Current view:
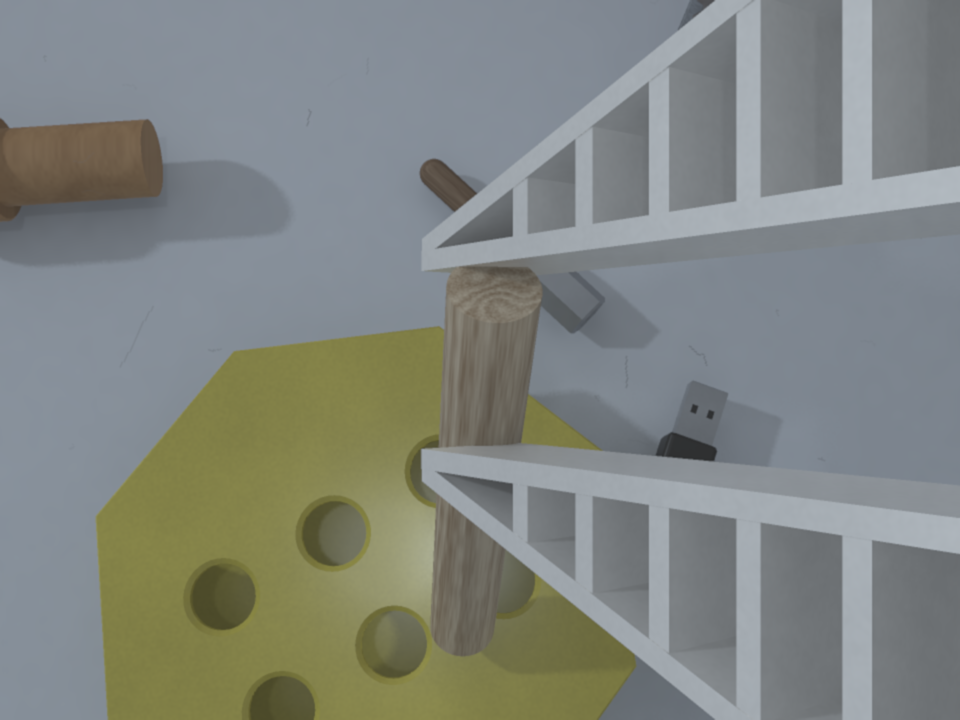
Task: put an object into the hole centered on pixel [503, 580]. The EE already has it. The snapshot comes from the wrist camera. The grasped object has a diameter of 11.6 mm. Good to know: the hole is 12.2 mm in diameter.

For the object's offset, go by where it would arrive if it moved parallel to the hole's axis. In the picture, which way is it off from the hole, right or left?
left

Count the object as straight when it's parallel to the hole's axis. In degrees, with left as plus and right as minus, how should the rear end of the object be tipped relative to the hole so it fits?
+2°

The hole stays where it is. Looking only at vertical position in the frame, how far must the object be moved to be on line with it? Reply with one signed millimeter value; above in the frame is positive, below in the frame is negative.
+8.1 mm

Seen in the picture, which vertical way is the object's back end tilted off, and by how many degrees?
Up, 31°
